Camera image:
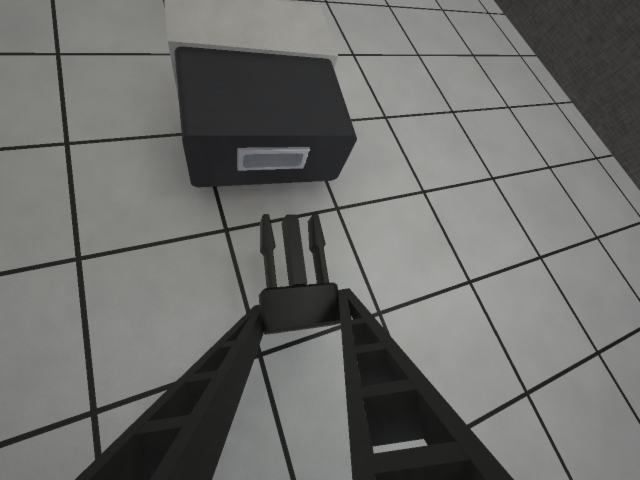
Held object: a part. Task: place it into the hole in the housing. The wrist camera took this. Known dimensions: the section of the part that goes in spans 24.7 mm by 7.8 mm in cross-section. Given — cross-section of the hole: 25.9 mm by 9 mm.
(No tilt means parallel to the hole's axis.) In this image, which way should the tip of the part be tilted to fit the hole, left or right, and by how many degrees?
Left, 4.4 degrees
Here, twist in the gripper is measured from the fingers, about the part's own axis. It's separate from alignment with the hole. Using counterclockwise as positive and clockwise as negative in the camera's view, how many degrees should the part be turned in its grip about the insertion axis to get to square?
+25.6°
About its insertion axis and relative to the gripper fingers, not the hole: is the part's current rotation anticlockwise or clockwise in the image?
clockwise
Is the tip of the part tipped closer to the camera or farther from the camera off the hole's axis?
closer
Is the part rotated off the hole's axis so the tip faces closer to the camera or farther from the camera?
closer
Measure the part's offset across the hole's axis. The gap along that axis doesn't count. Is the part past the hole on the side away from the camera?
No
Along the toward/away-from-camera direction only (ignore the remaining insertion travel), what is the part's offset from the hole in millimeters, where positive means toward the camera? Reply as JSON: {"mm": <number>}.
{"mm": 1.8}
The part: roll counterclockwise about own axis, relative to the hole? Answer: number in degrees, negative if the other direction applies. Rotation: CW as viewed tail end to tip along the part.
-3.2
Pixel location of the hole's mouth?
(273, 160)
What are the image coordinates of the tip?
(289, 218)
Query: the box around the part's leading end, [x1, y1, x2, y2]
[259, 214, 318, 222]
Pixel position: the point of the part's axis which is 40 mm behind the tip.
(302, 320)
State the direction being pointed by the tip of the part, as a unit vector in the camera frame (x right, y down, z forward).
[-0.15, -0.94, 0.30]
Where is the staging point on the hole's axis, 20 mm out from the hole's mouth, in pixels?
(281, 200)
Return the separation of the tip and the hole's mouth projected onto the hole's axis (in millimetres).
29.6 mm
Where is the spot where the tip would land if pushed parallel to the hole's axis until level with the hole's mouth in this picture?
(276, 157)
